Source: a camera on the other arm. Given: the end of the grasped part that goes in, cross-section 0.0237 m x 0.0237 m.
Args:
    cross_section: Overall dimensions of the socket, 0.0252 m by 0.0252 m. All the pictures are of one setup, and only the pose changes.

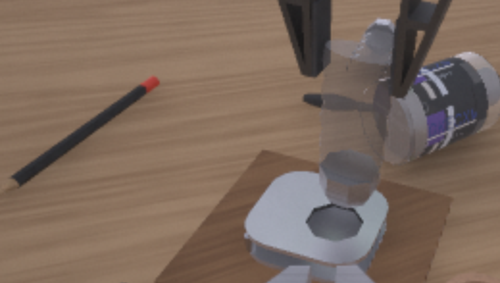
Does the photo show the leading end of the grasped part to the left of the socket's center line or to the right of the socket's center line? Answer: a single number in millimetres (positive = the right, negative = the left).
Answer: 5

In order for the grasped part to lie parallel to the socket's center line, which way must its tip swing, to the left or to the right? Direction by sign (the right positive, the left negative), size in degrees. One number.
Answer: 2

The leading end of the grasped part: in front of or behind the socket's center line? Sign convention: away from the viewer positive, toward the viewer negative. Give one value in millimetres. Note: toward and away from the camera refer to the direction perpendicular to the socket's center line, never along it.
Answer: -2

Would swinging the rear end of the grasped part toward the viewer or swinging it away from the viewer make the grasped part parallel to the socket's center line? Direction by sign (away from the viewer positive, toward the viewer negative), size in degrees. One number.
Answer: 1

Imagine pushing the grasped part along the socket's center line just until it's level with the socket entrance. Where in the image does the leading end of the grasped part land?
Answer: [345, 224]

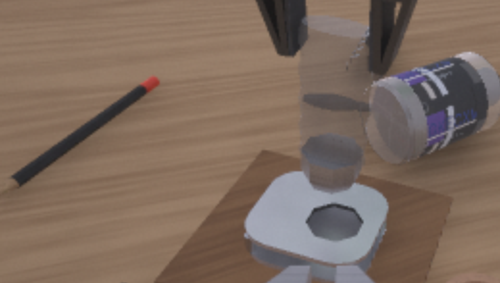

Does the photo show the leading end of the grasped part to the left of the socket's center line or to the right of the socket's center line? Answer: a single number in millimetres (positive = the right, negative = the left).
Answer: -2

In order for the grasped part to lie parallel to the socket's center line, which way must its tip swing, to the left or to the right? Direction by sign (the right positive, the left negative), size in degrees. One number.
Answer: 1

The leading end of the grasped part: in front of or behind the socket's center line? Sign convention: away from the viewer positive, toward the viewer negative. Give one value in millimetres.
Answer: -5

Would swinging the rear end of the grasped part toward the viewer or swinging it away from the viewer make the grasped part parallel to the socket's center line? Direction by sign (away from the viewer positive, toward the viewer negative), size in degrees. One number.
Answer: 1

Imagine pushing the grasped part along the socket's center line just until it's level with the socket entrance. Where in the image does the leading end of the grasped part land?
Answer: [329, 228]

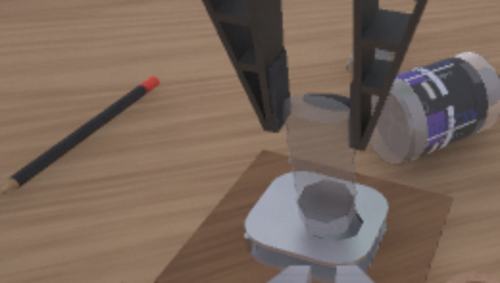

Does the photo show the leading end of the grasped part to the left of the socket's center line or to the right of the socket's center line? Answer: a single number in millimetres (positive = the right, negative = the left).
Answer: -3

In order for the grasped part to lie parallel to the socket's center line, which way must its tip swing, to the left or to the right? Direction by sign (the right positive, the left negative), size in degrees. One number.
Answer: -4

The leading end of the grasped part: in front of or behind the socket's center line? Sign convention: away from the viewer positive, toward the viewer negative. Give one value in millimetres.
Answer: -2

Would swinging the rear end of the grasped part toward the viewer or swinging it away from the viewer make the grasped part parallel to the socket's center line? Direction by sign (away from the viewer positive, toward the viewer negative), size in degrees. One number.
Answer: 9

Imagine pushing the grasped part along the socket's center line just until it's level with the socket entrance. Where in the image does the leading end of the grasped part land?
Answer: [327, 223]
